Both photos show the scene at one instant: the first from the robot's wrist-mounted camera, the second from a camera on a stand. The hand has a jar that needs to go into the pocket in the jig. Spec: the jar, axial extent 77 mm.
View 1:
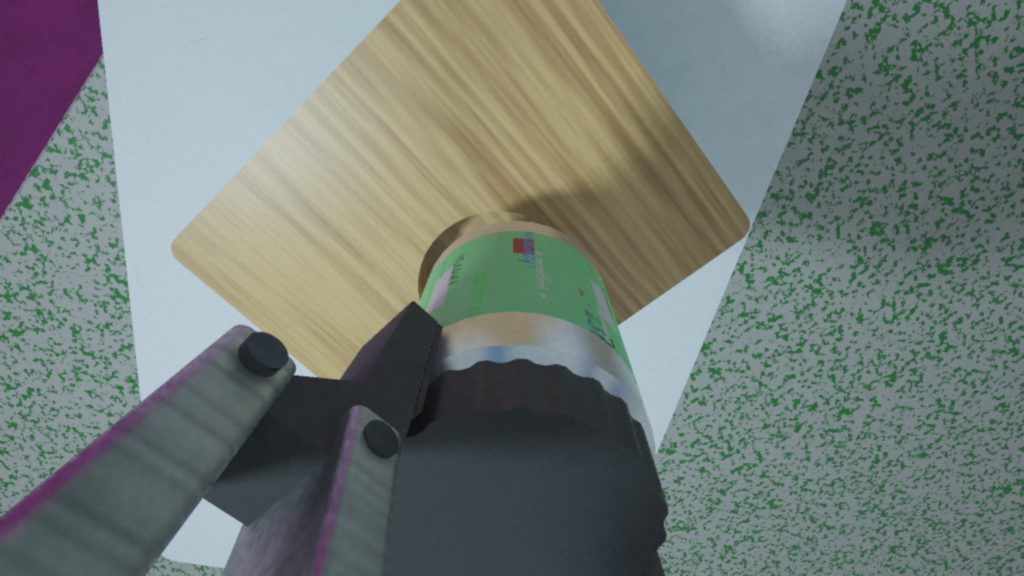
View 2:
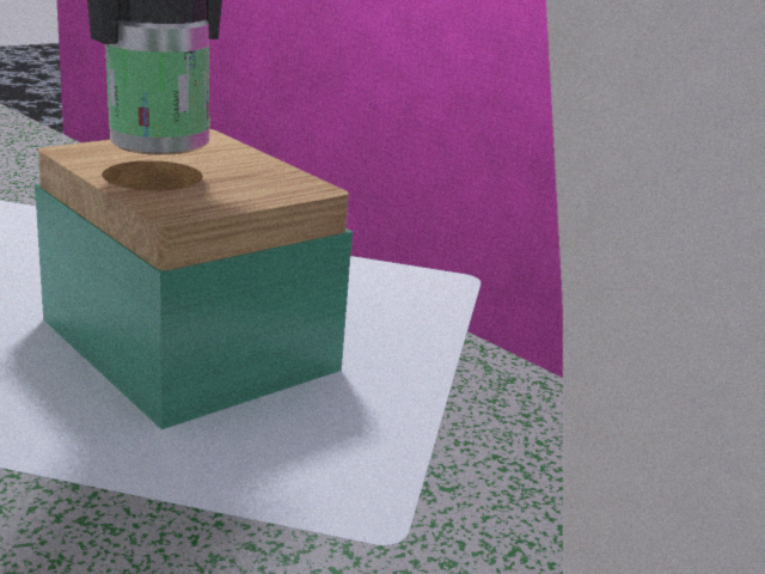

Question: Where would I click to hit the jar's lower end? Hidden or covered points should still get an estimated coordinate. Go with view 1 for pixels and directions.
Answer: (515, 303)

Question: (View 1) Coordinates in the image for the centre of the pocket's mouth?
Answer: (499, 290)

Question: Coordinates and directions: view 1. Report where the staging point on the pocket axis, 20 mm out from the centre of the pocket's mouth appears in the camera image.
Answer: (497, 319)

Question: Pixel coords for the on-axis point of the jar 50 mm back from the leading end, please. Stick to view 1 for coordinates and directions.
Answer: (513, 417)

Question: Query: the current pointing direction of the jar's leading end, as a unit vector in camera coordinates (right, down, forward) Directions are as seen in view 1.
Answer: [0.01, -0.44, 0.90]

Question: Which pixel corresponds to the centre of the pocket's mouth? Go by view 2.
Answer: (152, 174)

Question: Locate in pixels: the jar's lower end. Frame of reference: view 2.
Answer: (160, 142)

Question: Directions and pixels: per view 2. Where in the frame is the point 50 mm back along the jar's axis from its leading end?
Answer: (157, 46)

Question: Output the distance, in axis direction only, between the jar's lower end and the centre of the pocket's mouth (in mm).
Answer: 19.7 mm

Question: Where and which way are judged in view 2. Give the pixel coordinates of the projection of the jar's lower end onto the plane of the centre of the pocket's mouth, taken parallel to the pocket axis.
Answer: (160, 178)

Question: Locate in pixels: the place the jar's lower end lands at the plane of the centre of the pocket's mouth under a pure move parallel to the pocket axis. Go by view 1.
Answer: (515, 275)

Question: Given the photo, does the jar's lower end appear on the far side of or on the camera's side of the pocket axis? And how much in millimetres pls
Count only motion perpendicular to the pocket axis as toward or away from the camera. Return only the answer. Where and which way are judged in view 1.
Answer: camera's side, 5.4 mm

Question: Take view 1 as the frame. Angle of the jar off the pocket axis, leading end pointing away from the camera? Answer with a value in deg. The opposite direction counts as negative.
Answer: -1
